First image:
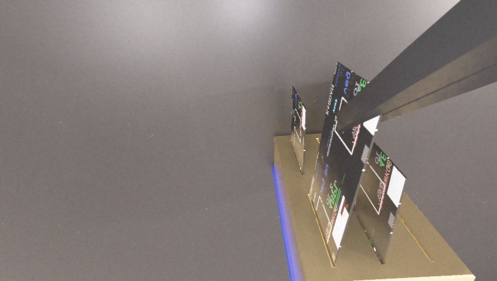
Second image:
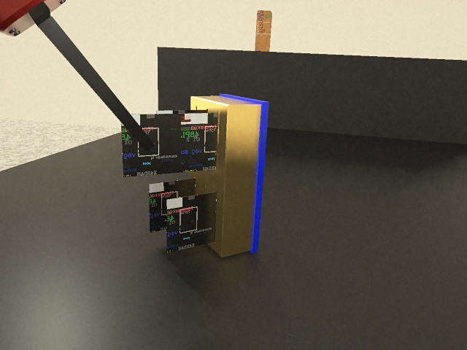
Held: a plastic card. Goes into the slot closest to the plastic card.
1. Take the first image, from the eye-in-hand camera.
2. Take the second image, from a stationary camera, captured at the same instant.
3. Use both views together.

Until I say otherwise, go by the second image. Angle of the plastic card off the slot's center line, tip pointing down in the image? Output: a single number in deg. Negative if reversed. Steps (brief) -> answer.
Tip at [216, 141]
50 mm back along its center line: [164, 144]
If it were straight, that would be at [166, 145]
The difference has a component of 1.2 px up in the image
At about 1.14 px/mm, that's 1.2 / 1.14 = 1.1 mm
Its back end leans asin(1.1 / 50) = 1° that way, so its tip points down in the image
=> 1
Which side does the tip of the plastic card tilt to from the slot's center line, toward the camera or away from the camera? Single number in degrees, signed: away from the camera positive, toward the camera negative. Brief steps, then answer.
If it were straight, the plastic card would be seen about 62° from end-on
It's seen about 68° from end-on
Its back end leans 68 - 62 = 6° away from the camera, so its tip points toward the camera
=> -6
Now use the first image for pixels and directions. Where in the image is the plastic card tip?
[320, 222]
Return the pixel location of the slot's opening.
[320, 224]
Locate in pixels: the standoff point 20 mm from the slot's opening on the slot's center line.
[322, 198]
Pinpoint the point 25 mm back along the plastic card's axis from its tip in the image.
[329, 188]
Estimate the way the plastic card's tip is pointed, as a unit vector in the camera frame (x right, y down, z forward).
[-0.06, 0.88, 0.47]
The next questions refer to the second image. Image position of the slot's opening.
[218, 141]
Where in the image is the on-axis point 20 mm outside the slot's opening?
[199, 143]
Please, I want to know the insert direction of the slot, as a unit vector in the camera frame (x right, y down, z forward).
[0.85, -0.11, 0.51]
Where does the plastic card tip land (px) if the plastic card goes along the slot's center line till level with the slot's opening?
[218, 141]
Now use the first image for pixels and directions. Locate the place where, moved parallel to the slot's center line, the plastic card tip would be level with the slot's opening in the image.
[320, 224]
